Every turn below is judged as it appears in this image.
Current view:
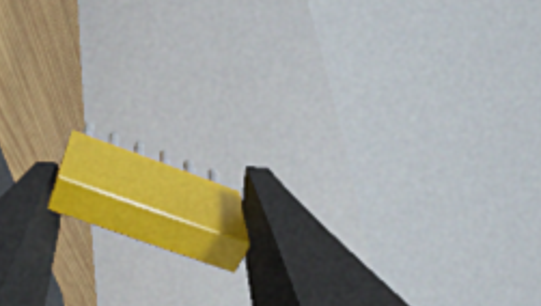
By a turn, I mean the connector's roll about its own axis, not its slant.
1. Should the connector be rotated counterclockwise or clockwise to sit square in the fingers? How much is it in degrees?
21° counterclockwise
